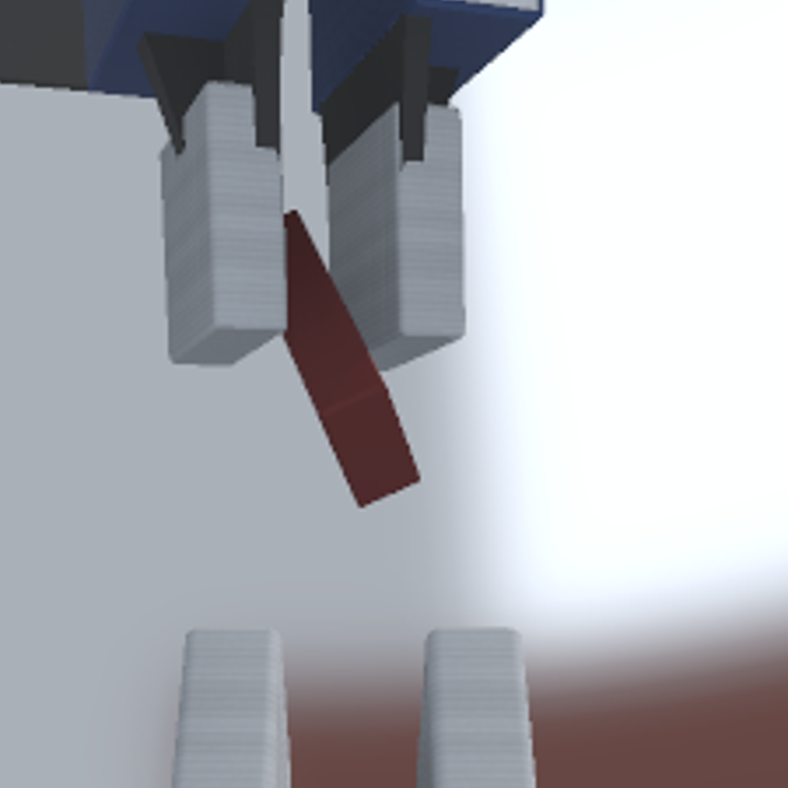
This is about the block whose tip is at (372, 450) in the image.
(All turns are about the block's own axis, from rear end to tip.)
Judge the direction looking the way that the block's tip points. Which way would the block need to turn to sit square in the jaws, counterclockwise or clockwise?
Counterclockwise
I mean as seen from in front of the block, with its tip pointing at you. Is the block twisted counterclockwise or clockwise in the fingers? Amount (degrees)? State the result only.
Counterclockwise, 31°
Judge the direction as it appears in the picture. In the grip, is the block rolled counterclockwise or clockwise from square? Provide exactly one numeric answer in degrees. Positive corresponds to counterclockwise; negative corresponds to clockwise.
31
